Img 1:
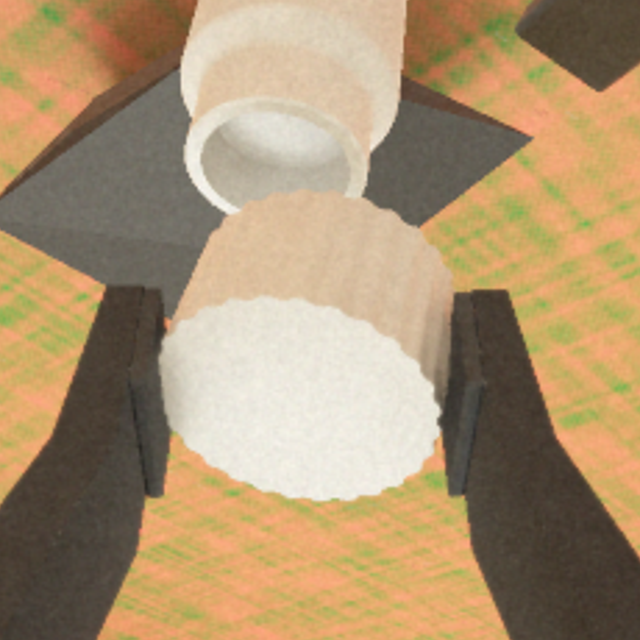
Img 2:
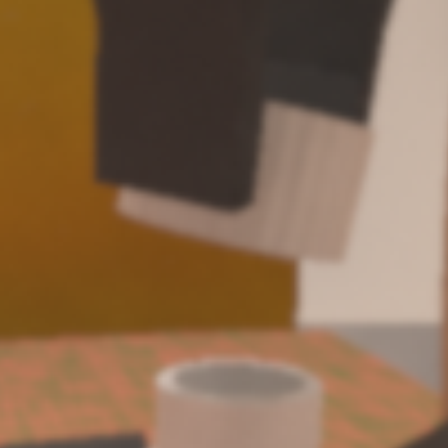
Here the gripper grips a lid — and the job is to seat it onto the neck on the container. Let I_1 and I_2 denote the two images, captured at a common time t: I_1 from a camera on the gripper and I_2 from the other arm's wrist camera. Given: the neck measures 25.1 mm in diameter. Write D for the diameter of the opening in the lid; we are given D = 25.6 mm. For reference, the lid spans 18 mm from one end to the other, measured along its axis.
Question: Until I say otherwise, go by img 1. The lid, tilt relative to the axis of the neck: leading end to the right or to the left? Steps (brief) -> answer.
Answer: Leading end at [328, 296]
10 mm back along its center line: [310, 354]
If it were straight, that would be at [319, 365]
The difference has a component of 10.6 px to the left
At about 8.78 px/mm, that's 10.6 / 8.78 = 1.2 mm
Its tail end leans asin(1.2 / 10) = 7° that way, so its leading end points to the right
Answer: Right
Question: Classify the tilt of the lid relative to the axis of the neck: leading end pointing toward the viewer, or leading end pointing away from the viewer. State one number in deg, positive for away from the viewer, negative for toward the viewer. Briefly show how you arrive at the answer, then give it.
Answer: Leading end at [328, 296]
10 mm back along its center line: [310, 354]
If it were straight, that would be at [319, 365]
The difference has a component of 8.1 px toward the viewer
At about 4.99 px/mm, that's 8.1 / 4.99 = 1.6 mm
Its tail end leans asin(1.6 / 10) = 9° that way, so its leading end points away from the viewer
Answer: 9
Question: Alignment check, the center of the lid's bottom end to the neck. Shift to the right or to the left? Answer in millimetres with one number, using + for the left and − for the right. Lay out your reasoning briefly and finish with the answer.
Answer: Leading end at [328, 296], neck at [275, 169]
Gap along the axis ≈ 23.4 mm
Pushed straight on, it lands at [344, 160]
Its miss has a component of 66.7 px to the right
Scale that way ≈ 7.4 px/mm
Offset = 66.7 / 7.4 = 9.0 mm
Answer: 9.0
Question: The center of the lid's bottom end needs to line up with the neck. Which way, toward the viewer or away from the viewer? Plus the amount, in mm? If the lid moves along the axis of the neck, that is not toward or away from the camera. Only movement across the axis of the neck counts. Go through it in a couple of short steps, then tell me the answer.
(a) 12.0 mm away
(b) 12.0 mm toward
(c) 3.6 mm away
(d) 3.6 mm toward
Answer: Img 1: leading end at [328, 296], neck at [275, 169]
Img 2: leading end at [232, 232], neck at [239, 379]
Let g be the gap along the axis, d the offset away from img 1's camera, and s the offset to the right in img 1
s ≈ 9.0 mm
In img 1 it looks 13.9 mm out along the axis: 0.71 g + 0.7 d - 0.03 s = 13.9
In img 2 it looks -1.6 mm across the axis (right is positive): -0.85 d - 0.52 s = -1.6
Solving: g = 23.5 mm, d = -3.6 mm
Answer: c
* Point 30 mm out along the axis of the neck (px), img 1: [243, 348]
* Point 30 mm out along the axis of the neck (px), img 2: [244, 180]
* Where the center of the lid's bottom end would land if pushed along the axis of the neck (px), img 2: [228, 395]
